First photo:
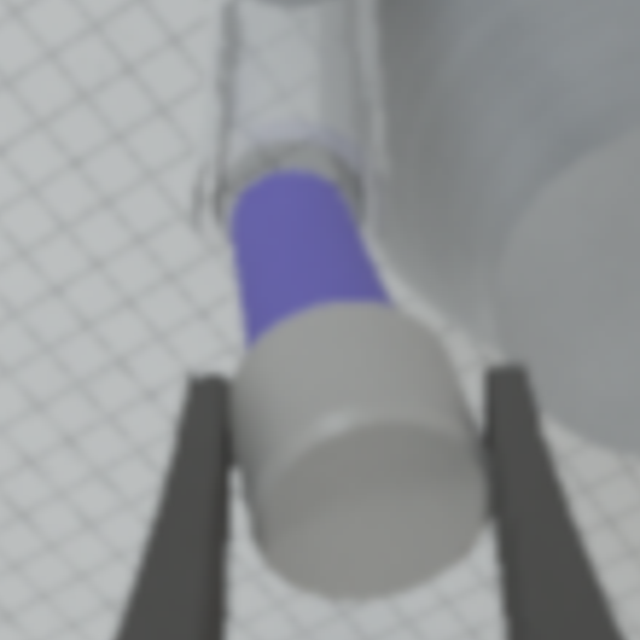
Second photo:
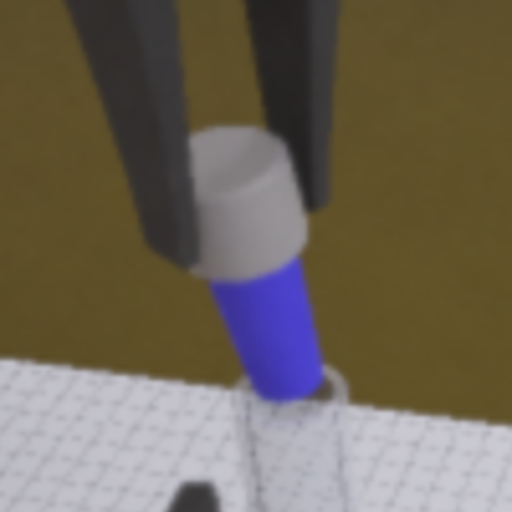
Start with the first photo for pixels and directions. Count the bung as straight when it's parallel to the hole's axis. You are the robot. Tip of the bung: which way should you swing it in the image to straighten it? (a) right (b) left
a
